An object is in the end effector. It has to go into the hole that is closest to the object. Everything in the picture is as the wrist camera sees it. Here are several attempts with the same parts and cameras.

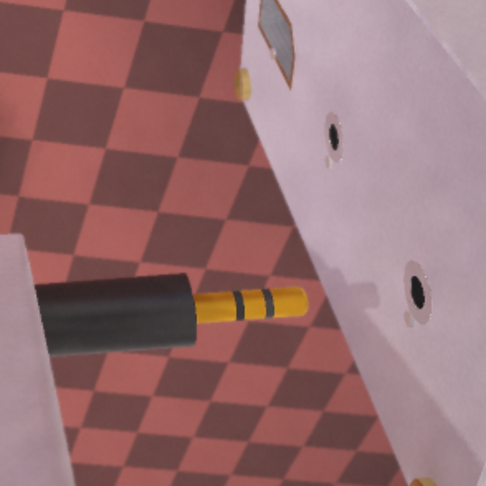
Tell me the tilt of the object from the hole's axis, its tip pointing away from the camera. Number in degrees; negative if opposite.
0.0
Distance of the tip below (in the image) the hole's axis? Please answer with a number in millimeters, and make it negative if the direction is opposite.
0
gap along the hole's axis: 14 mm

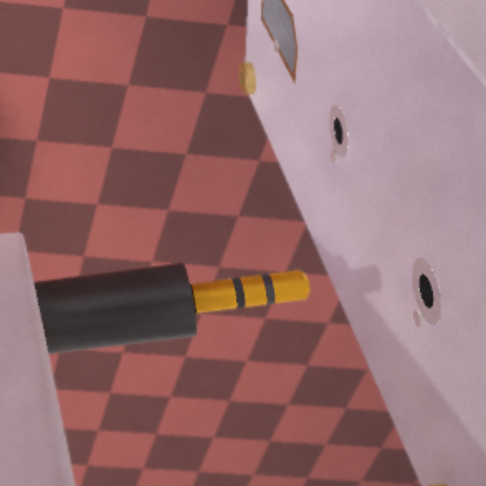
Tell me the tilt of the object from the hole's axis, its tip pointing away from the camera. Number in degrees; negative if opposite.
-1.8
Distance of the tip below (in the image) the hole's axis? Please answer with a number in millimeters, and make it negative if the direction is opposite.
-2
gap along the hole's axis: 13 mm

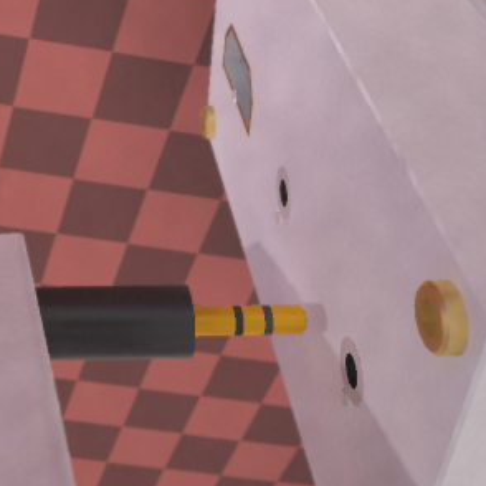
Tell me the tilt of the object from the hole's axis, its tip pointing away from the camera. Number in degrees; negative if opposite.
1.5
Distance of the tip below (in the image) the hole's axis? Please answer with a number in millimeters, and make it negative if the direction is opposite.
-6
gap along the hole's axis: 3 mm

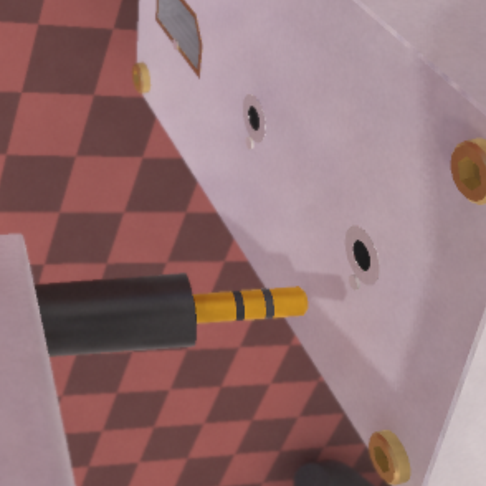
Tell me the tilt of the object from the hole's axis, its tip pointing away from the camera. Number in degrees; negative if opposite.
-8.4
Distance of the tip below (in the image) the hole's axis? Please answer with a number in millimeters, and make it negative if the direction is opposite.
4
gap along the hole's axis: 10 mm

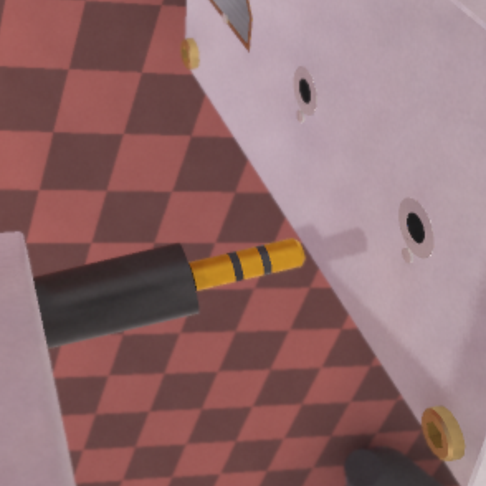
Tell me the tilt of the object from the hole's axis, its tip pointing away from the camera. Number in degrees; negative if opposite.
-7.8
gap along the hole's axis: 16 mm

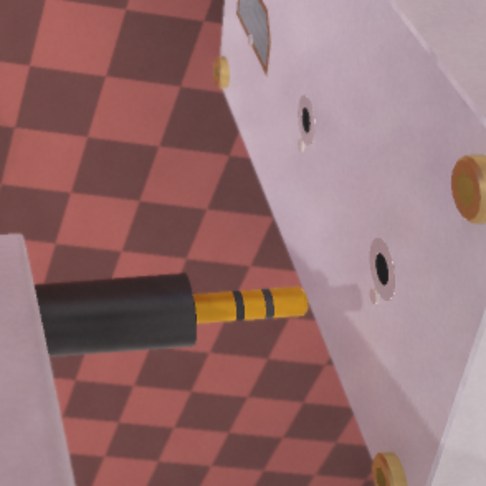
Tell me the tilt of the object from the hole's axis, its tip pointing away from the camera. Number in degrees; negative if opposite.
-0.5
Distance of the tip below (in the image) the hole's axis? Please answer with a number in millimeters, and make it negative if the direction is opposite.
3
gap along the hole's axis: 10 mm

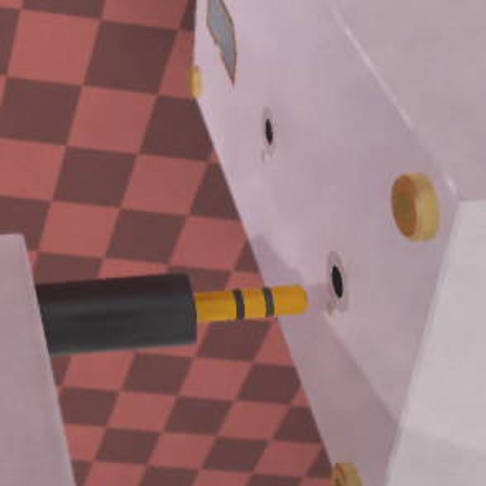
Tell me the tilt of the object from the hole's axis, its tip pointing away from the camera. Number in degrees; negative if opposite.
0.1
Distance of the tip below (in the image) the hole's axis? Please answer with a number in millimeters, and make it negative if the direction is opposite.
2
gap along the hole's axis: 5 mm

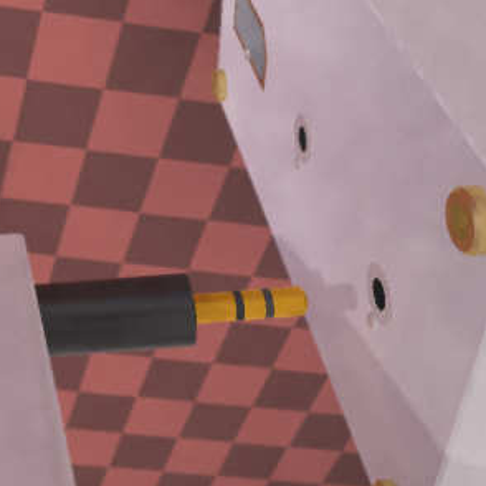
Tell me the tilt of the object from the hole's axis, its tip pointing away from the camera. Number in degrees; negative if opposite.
0.0
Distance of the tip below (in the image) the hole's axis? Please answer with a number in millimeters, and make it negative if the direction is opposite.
0
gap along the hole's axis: 9 mm
